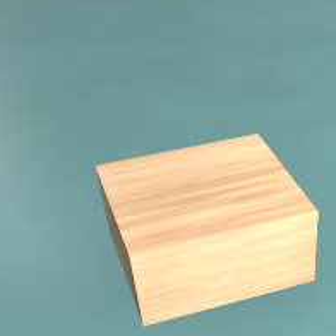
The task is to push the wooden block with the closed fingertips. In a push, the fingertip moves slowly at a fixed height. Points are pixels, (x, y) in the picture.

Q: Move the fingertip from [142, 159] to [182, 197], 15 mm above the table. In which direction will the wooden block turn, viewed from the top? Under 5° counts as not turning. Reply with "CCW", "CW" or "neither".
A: neither
